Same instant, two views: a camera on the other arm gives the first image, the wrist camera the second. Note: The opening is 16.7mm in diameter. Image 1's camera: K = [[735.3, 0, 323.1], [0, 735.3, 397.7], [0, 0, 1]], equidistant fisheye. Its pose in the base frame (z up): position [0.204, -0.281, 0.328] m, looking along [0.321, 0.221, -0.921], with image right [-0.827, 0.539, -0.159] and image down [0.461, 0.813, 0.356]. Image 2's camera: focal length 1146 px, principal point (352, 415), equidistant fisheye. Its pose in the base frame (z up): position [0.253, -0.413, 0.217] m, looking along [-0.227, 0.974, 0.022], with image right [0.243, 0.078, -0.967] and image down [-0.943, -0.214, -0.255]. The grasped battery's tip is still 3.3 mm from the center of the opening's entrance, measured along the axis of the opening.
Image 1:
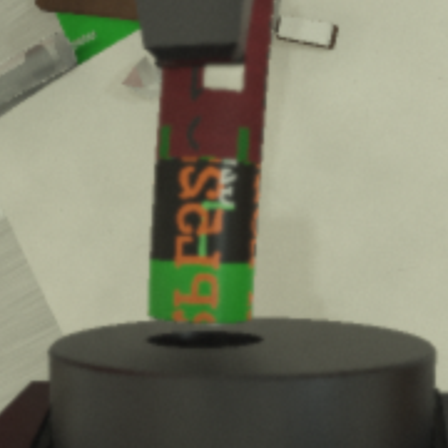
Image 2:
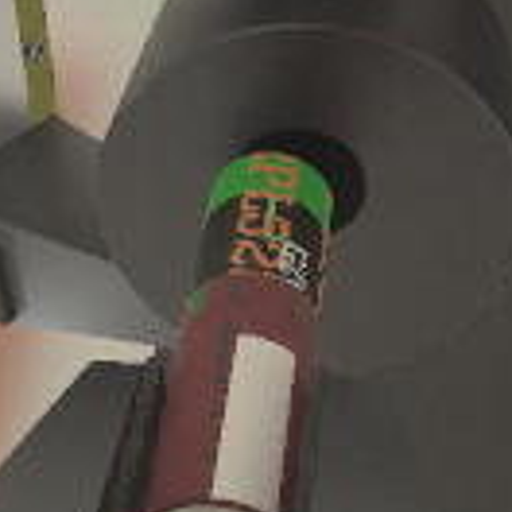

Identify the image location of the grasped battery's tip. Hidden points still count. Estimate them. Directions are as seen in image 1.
(199, 318)
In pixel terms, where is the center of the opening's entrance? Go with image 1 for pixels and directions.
(204, 339)
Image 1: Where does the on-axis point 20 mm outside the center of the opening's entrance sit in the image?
(205, 195)
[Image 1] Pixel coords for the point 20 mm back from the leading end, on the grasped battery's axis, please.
(207, 170)
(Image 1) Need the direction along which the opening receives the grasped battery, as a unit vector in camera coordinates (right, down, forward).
[-0.02, 0.97, 0.22]
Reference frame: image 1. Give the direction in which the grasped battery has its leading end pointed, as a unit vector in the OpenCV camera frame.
[-0.07, 0.97, 0.22]
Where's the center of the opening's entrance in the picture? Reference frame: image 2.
(298, 185)
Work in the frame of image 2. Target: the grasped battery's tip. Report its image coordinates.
(272, 199)
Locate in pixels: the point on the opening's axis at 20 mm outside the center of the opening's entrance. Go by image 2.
(281, 291)
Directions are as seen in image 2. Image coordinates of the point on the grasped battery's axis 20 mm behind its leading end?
(252, 315)
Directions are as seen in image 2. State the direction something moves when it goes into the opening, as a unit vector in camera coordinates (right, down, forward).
[0.06, -0.72, 0.69]
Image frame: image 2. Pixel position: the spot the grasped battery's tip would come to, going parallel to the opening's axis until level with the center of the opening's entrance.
(275, 183)
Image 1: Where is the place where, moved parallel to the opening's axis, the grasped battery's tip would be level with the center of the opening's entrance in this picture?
(199, 342)
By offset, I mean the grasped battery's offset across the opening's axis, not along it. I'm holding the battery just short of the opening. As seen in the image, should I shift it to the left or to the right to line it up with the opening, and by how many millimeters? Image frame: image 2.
To the right, 3 mm
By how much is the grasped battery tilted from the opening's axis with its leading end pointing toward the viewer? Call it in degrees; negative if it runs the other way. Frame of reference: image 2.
3
